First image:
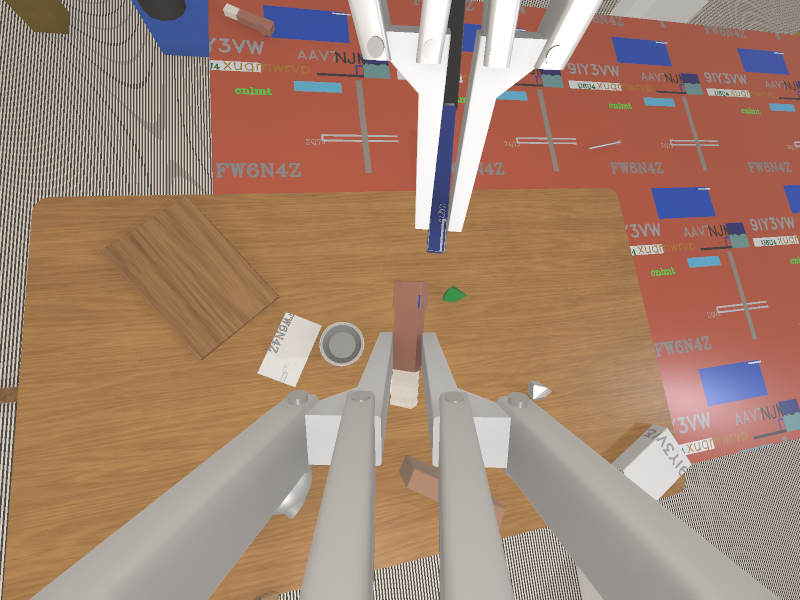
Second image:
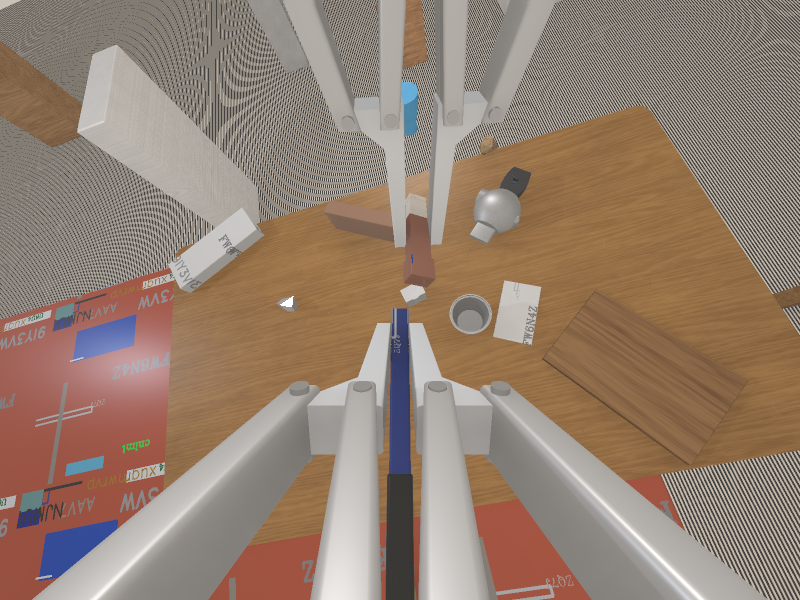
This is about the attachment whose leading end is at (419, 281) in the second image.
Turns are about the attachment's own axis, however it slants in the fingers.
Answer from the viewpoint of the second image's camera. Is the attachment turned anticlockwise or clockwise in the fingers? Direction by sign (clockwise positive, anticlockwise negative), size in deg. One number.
24

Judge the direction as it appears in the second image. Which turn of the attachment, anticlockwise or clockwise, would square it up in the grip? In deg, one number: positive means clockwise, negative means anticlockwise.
-24

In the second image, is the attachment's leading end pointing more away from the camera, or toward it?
toward
